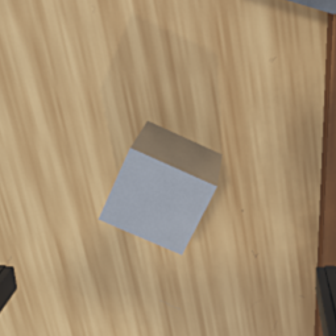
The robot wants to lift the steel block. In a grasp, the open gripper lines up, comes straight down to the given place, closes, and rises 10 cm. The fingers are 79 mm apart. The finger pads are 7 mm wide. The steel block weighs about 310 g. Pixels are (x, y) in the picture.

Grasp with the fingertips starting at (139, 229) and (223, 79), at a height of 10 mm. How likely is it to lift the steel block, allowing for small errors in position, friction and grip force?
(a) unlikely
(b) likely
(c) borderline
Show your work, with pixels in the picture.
Way in: clear.
The fingers overlap it by 23 mm from their tips.
Width at the pads: 33 mm
Once gripped, the pads press on it head-on.
Weight: about 310 g
Center of mass: (164, 185), 1 mm horizontally from the middle of where it's gripped
The pads can hold that.
Answer: b
